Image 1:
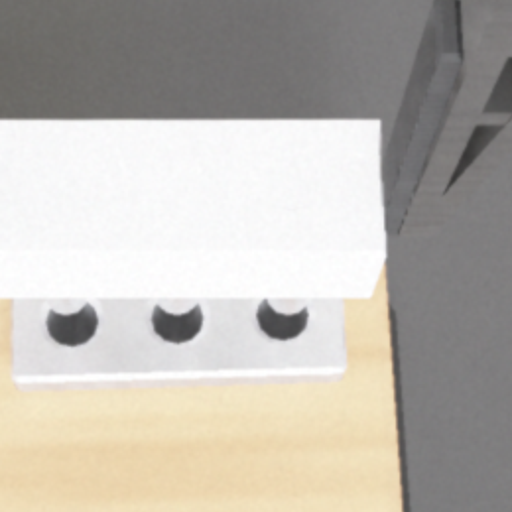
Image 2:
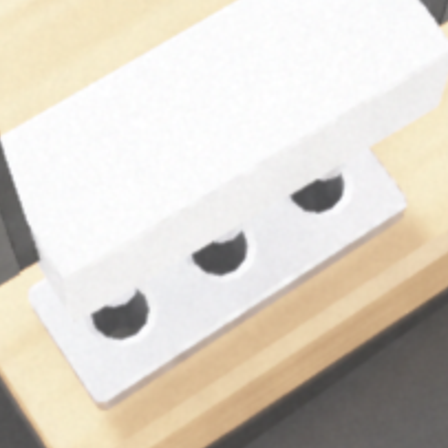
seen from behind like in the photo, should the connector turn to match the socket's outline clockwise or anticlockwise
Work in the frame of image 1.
anticlockwise
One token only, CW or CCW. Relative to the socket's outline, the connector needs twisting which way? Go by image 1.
CCW
